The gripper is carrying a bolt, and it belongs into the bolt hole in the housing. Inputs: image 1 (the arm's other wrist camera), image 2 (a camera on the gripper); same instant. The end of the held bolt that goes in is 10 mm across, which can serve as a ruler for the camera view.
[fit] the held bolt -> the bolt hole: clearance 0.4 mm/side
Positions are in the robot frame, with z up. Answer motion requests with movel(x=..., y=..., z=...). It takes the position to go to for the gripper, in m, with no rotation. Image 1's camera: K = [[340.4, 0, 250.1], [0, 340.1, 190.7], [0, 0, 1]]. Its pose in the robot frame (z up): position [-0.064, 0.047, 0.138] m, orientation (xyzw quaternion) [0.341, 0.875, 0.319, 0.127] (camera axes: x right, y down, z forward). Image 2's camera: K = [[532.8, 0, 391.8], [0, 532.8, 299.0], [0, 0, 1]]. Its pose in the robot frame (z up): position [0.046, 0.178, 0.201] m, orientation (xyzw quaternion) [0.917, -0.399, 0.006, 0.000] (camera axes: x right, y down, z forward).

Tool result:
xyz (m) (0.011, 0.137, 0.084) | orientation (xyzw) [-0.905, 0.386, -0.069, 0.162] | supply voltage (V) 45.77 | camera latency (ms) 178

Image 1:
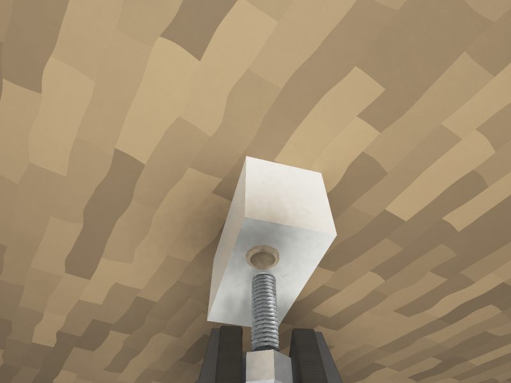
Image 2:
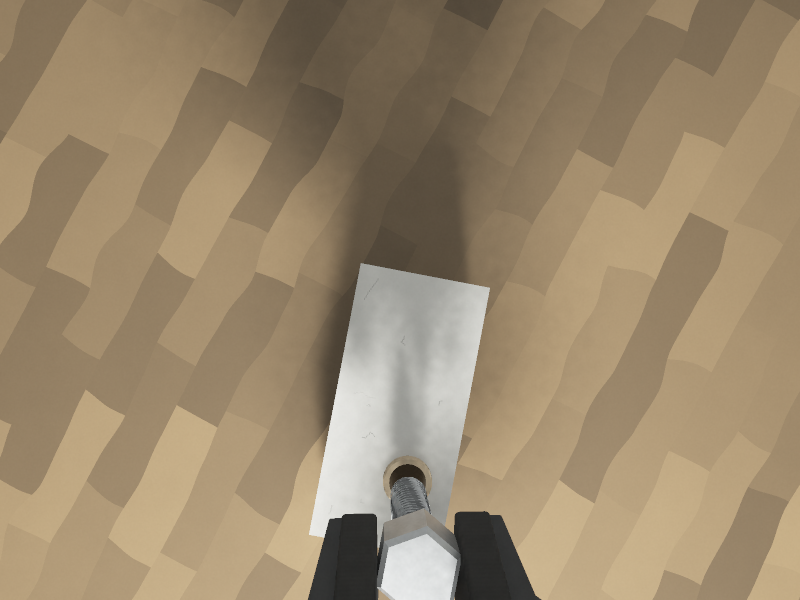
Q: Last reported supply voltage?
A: 45.77 V

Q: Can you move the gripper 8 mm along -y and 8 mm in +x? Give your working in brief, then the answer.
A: Now at (0.011, 0.137, 0.084)
Move by (0.008, -0.008, 0.000)
x: 0.011 + 0.008 = 0.019
y: 0.137 - 0.008 = 0.129
z: 0.084 + 0.000 = 0.084
=> movel(x=0.019, y=0.129, z=0.084)

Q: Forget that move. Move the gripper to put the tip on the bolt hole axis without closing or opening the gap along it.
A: movel(x=0.011, y=0.137, z=0.084)
